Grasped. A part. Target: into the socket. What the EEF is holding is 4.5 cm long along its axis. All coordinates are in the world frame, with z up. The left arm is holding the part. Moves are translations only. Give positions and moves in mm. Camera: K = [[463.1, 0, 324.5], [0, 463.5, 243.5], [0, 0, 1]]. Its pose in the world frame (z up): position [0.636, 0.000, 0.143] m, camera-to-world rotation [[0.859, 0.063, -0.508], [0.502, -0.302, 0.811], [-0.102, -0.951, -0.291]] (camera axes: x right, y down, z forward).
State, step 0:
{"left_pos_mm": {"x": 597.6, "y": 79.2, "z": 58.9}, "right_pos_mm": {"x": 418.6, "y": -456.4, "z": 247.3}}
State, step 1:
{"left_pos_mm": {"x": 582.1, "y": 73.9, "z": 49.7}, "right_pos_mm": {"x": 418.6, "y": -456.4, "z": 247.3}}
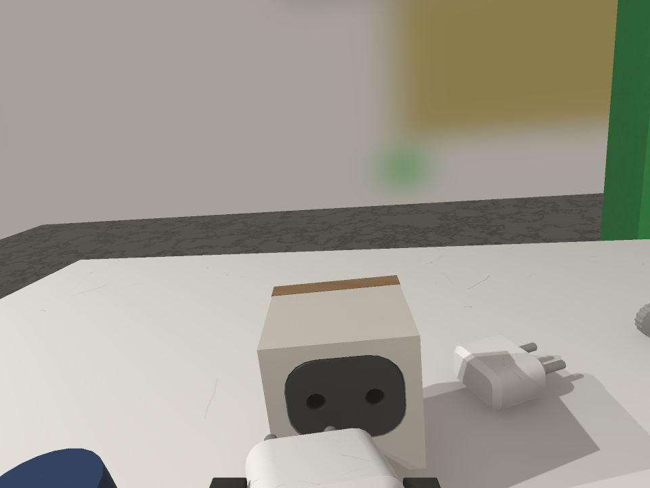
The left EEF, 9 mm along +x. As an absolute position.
{"x": 591.1, "y": 73.9, "z": 49.7}
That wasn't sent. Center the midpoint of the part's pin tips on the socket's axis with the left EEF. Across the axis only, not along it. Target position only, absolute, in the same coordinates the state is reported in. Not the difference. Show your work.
Now at {"x": 582.1, "y": 73.9, "z": 49.7}
Move by {"x": 13.2, "y": 7.7, "z": 8.3}
x: 582.1 + 13.2 = 595.3
y: 73.9 + 7.7 = 81.6
z: 49.7 + 8.3 = 58.0
So: {"x": 595.3, "y": 81.6, "z": 58.0}
